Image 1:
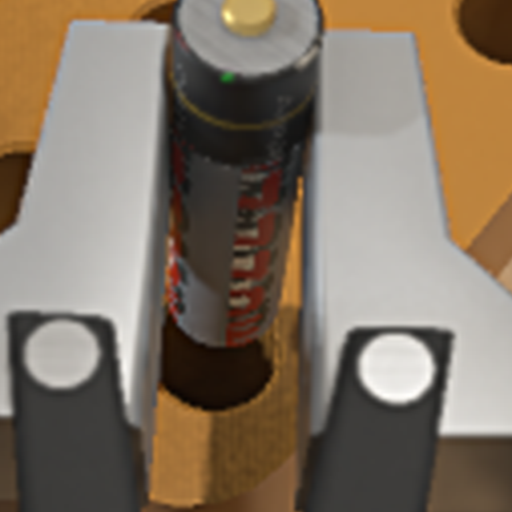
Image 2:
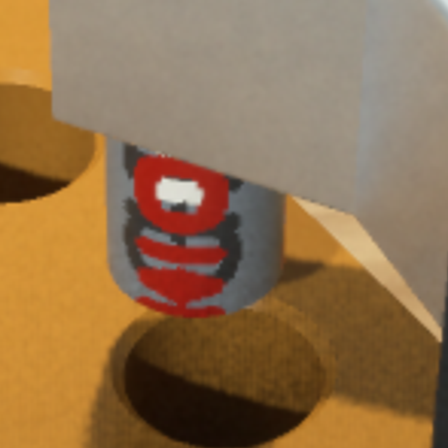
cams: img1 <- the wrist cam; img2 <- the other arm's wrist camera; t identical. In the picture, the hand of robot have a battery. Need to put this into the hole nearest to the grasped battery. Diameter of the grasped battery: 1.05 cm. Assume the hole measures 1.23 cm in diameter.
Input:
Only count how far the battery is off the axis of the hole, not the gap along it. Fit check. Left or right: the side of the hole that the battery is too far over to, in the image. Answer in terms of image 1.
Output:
Right

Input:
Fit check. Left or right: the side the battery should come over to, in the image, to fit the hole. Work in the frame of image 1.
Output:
Left

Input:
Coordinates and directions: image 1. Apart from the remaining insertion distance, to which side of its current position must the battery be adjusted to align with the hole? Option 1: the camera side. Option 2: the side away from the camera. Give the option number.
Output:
1
